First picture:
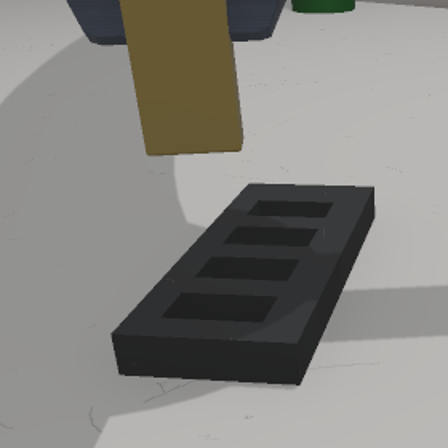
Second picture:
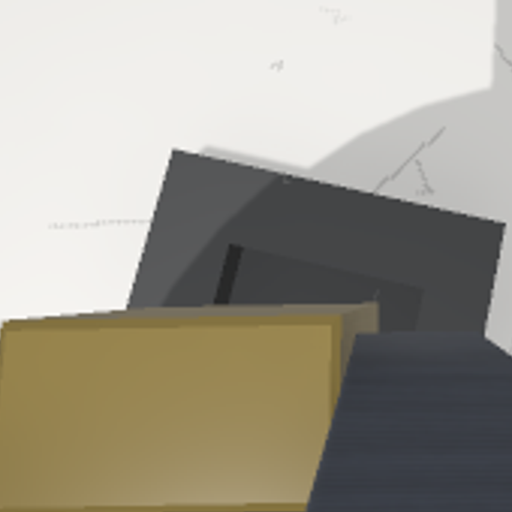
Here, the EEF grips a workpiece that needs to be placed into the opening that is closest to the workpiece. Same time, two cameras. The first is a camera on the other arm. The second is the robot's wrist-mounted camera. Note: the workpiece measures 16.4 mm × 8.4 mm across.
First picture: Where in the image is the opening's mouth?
(220, 306)
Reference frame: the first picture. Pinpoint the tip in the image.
(196, 148)
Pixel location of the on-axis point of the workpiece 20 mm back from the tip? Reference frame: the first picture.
(179, 24)
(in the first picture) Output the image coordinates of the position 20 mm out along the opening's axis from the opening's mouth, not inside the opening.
(207, 206)
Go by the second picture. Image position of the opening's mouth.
(310, 329)
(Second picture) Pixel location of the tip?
(262, 368)
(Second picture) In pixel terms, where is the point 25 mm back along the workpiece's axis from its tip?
(175, 408)
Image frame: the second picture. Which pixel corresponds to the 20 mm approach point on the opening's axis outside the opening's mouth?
(276, 341)
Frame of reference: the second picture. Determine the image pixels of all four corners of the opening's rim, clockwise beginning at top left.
(229, 243), (424, 288), (396, 419), (195, 371)
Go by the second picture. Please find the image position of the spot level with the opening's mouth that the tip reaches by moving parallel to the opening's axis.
(318, 342)
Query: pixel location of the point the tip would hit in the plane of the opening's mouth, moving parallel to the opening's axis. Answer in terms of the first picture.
(216, 304)
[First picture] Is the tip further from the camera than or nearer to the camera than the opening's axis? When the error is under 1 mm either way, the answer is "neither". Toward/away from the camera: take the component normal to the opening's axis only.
further
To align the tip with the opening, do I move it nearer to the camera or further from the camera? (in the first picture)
nearer
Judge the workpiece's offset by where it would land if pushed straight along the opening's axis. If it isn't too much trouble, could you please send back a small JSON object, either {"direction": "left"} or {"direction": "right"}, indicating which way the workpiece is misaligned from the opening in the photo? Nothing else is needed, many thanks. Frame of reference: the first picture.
{"direction": "left"}
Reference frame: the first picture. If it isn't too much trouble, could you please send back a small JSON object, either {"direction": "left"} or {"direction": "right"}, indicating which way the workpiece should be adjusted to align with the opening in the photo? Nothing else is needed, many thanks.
{"direction": "right"}
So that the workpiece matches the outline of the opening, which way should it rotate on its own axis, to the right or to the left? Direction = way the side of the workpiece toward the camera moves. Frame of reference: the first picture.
left
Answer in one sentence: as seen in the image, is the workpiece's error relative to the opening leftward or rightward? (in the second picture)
Its error is rightward.
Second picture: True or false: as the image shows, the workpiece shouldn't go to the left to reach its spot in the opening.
False
